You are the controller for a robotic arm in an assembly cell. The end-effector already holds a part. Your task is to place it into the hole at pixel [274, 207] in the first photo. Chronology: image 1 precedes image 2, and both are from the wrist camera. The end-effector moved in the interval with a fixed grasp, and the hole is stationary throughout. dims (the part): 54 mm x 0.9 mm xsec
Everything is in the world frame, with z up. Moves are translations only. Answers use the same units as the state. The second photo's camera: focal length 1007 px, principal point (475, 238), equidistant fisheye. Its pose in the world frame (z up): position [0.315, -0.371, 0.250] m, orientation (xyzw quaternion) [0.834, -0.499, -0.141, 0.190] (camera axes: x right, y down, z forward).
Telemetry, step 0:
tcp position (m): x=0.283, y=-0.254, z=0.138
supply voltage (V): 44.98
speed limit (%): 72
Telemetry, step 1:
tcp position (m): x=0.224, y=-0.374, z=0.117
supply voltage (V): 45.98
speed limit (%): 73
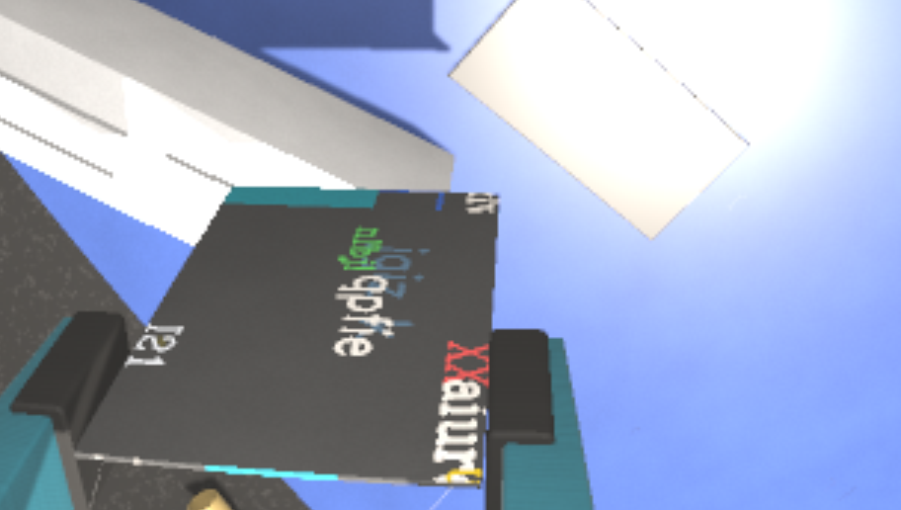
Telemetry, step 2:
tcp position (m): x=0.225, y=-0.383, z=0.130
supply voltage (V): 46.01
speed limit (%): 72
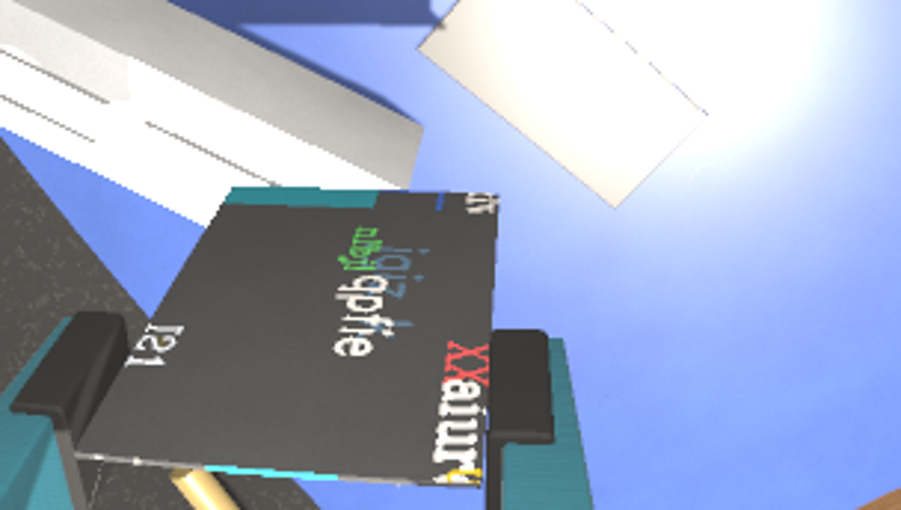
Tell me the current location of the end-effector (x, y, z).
x=0.225, y=-0.383, z=0.130
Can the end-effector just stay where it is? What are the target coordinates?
x=0.225, y=-0.383, z=0.130
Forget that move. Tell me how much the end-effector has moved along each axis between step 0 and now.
x=-0.058, y=-0.129, z=-0.008
